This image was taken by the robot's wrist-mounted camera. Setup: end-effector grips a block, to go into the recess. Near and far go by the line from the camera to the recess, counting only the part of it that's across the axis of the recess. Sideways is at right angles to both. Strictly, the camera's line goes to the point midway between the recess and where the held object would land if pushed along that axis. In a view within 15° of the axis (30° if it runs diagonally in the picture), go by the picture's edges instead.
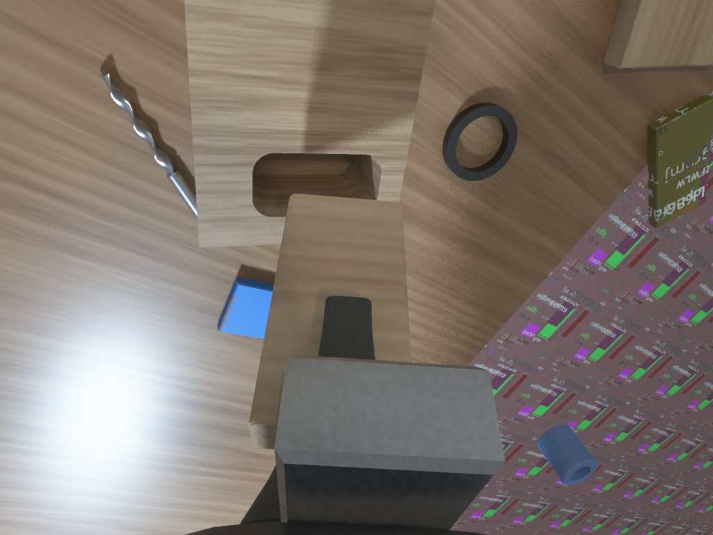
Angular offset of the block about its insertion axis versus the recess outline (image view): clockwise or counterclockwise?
counterclockwise

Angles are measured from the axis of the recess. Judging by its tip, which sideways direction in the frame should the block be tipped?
Left

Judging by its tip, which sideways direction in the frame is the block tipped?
Right

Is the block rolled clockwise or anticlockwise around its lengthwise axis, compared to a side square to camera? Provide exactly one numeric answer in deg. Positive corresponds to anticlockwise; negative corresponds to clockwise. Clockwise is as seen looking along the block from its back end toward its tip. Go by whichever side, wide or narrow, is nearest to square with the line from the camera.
-1.4

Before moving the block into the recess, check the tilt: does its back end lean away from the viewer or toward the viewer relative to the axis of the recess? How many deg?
Away, 5.2°

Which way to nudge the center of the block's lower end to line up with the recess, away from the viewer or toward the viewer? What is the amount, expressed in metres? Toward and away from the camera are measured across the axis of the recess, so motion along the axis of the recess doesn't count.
Toward, 0.0027 m

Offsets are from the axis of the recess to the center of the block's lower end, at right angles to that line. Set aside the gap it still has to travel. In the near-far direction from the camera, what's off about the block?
It's too far from the camera.

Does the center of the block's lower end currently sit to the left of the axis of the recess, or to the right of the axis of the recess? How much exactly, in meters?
Right, 0.0028 m

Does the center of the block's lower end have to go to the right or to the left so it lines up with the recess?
Left
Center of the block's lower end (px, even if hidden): (345, 213)
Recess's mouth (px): (318, 186)
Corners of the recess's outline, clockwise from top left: (252, 152), (384, 154), (374, 214), (252, 217)
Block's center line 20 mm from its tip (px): (341, 271)
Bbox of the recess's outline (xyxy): [252, 152, 384, 217]
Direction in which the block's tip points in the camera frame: [0.02, -0.74, 0.67]
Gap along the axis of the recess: 0.0147 m
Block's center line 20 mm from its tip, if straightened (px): (368, 254)
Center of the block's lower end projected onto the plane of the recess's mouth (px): (331, 188)
